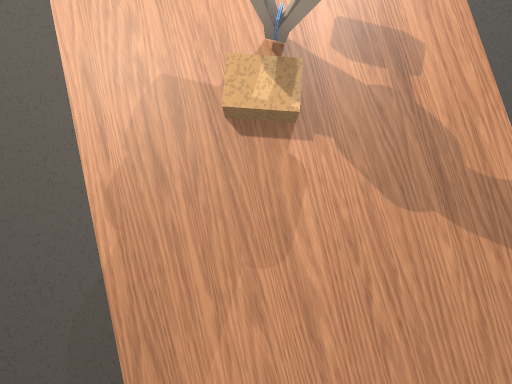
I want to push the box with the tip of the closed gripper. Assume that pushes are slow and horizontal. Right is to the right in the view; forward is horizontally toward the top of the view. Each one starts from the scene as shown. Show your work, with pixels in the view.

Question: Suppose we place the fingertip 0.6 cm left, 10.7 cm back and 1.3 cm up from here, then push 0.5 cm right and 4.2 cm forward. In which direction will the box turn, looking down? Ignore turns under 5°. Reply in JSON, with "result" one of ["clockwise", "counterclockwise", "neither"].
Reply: Center of mass: [262, 89]
Path: [272, 141] to [278, 93]
Looking along the push, its line passes 1.4 cm right of the center of mass.
Pushing on the right turns it counterclockwise.
Answer: {"result": "counterclockwise"}

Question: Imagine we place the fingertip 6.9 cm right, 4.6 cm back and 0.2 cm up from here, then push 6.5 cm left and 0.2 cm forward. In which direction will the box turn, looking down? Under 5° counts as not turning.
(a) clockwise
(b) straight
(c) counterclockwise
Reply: Center of mass: [262, 89]
Path: [353, 79] to [281, 77]
Looking along the push, its line passes 1.2 cm right of the center of mass.
Pushing on the right turns it counterclockwise.
Answer: c

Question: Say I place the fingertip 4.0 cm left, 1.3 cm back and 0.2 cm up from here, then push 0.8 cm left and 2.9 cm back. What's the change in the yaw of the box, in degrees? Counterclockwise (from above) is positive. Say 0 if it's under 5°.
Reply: Center of mass: [262, 89]
Path: [233, 45] to [224, 75]
Looking along the push, its line passes 3.7 cm right of the center of mass.
Pushing on the right turns it counterclockwise.
Answer: 27

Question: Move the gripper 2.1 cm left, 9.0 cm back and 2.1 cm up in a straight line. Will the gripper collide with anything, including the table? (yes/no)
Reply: Path of the gripper's tip: [277, 33] to [255, 119]
Height above the table: 1.1 cm to 3.1 cm
After 2.4 cm, a finger hits the box at [284, 56].
Answer: yes
